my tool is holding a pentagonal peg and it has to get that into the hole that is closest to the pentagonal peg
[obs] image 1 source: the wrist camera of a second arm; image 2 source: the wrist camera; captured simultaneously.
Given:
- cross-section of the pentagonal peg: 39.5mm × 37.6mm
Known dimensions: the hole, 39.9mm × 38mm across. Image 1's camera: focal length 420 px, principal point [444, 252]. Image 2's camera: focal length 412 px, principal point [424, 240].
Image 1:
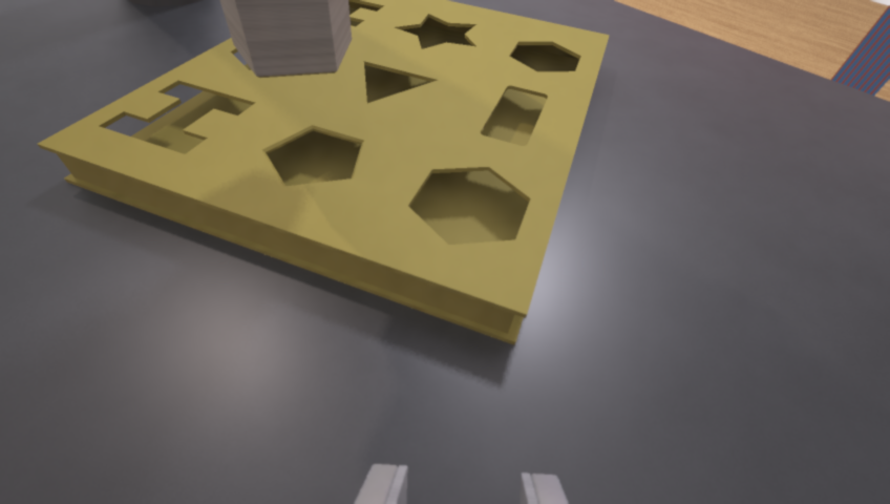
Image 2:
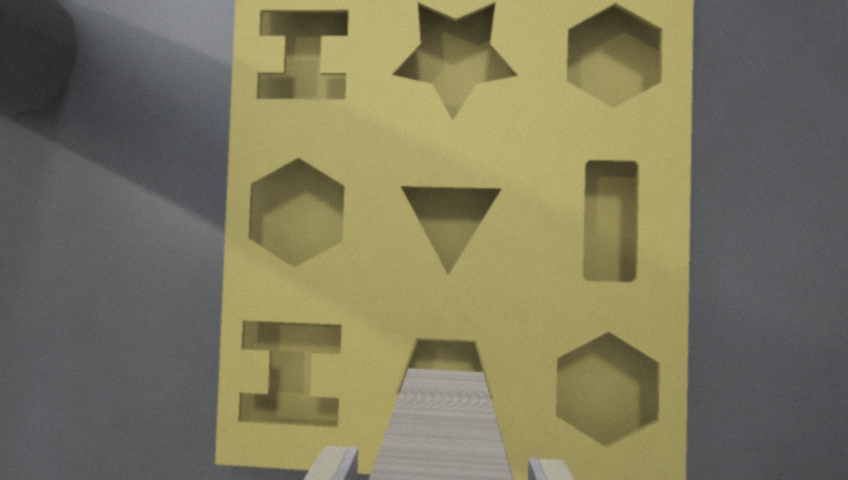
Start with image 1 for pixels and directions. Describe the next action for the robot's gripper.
It's lined up and straight, so guide it straight in.
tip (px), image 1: [296, 53]
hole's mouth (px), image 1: [315, 154]
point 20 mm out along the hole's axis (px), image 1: [306, 110]
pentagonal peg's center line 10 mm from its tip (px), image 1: [289, 22]
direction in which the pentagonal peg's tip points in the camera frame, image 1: [-0.06, 0.65, 0.75]
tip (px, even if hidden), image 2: [443, 420]
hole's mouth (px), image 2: [445, 381]
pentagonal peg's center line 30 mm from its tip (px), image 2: [442, 468]
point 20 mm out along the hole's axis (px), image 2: [444, 398]
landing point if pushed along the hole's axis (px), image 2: [445, 380]
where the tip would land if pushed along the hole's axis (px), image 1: [315, 154]
